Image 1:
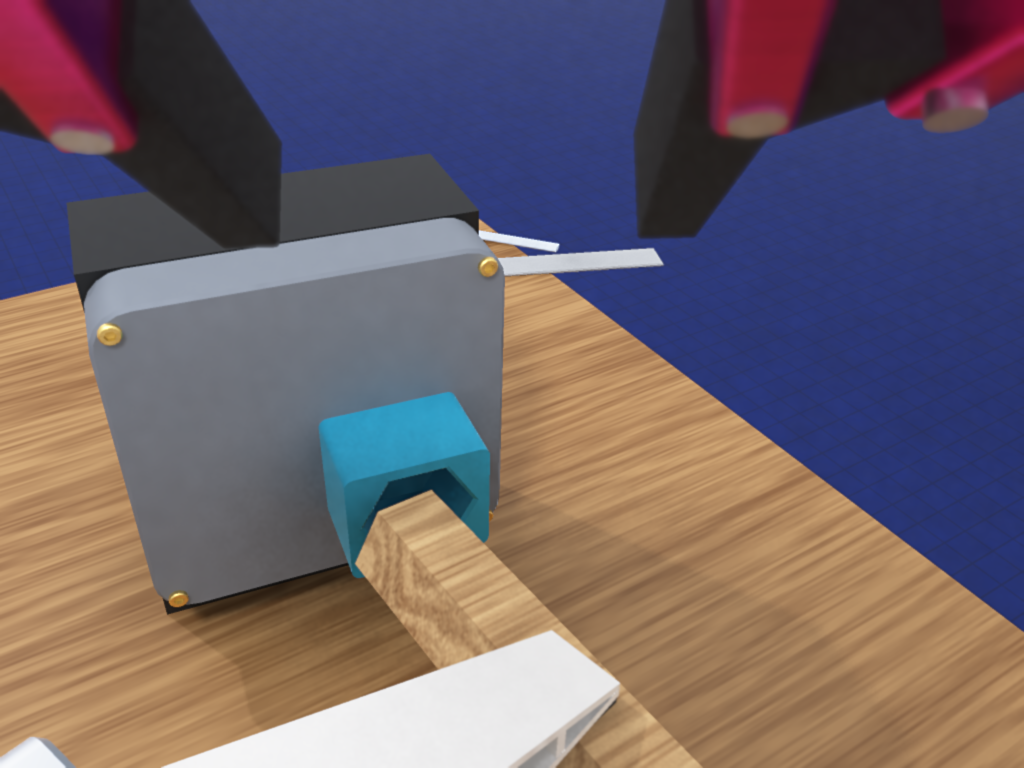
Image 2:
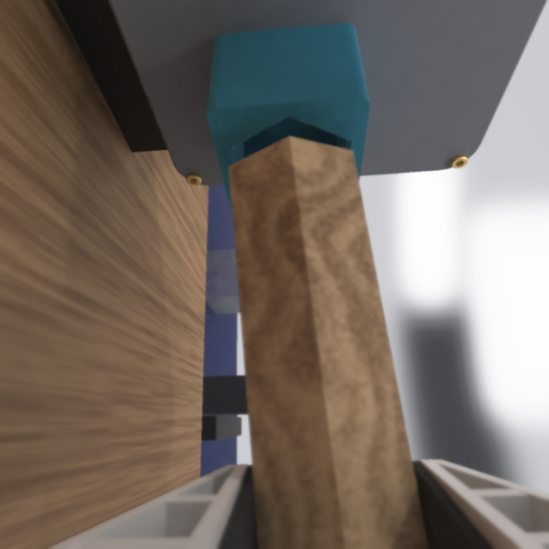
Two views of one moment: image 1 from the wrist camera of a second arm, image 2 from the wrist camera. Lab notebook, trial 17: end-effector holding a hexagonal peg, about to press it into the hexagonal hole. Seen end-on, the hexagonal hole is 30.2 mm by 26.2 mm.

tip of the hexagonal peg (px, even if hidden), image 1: (407, 538)
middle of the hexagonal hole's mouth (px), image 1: (420, 514)
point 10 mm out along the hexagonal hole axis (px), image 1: (432, 540)
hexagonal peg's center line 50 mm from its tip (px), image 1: (518, 665)
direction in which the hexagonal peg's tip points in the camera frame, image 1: [-0.56, -0.44, 0.70]
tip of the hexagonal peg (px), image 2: (291, 175)
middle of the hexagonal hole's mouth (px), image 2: (290, 169)
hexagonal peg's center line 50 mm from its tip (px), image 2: (322, 407)
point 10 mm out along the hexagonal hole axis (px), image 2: (292, 201)
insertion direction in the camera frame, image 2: [-0.02, -0.87, 0.49]
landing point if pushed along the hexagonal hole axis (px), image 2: (290, 151)
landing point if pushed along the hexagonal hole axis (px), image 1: (398, 520)
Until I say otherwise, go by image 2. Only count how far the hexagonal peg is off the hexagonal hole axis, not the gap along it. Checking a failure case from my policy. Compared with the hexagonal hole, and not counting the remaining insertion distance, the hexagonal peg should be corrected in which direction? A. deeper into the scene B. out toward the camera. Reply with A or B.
A
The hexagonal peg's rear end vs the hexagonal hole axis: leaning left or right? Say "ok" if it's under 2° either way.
right
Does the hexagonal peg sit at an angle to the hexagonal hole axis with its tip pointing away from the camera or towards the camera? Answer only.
towards
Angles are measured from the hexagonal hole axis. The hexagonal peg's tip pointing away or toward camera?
toward
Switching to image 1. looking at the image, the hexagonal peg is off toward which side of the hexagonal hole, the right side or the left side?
the left side
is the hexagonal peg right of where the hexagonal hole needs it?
no
